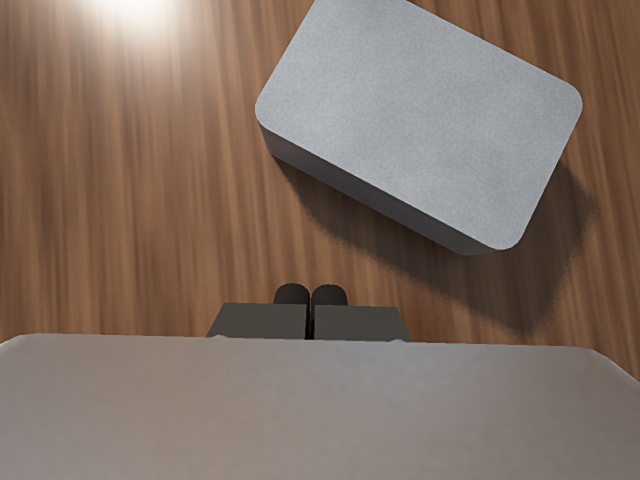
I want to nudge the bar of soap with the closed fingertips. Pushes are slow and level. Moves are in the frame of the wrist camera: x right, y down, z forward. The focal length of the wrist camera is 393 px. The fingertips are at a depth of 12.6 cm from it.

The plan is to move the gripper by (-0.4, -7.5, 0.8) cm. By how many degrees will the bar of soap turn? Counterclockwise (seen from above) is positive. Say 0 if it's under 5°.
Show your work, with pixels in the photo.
The push goes from (310, 297) to (299, 74).
In the photo, it goes mostly up.
The center of mass is at (409, 123). Projected to the push's height, it's at (404, 131).
The push's line passes left of the center of mass.
Pushing up, left of the center of mass, turns it clockwise.
Answer: -36

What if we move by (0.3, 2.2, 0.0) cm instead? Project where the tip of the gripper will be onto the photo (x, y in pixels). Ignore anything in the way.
(321, 366)
